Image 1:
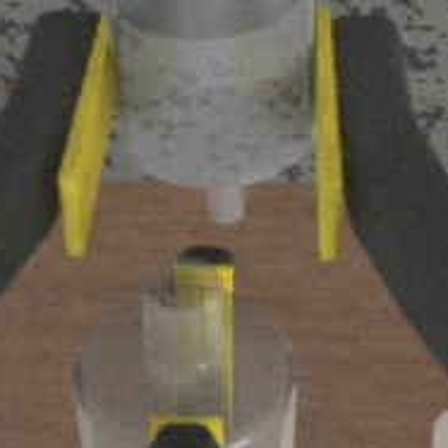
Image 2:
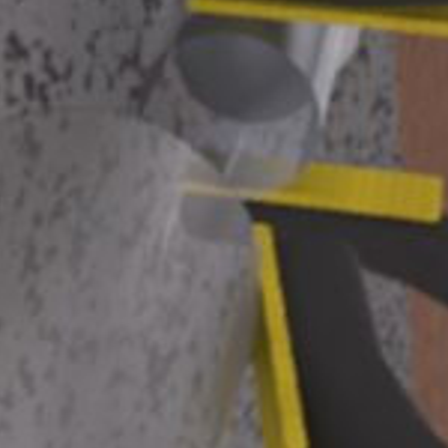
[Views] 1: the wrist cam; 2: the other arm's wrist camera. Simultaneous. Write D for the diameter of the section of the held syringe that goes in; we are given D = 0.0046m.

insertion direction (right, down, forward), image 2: [-0.22, 0.54, -0.81]
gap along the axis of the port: 16 mm

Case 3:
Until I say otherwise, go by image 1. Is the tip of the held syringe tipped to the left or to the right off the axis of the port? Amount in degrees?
right, 3°

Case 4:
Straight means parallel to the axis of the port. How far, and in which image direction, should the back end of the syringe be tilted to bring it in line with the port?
3° to the right
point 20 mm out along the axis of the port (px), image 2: (170, 99)
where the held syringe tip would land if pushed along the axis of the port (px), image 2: (180, 248)
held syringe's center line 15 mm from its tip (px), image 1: (217, 103)

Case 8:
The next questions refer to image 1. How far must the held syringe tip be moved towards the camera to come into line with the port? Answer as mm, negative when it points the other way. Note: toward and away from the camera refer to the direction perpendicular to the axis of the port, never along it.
-6

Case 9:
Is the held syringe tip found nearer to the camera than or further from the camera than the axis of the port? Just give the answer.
nearer
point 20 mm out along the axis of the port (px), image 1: (177, 154)
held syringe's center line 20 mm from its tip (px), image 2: (239, 87)
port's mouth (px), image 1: (182, 282)
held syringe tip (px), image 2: (208, 173)
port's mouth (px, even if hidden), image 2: (128, 186)
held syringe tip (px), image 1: (227, 212)
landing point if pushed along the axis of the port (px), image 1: (227, 313)

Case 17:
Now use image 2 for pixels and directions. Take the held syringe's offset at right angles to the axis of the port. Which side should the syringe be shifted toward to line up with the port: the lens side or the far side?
the lens side

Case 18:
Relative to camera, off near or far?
Far
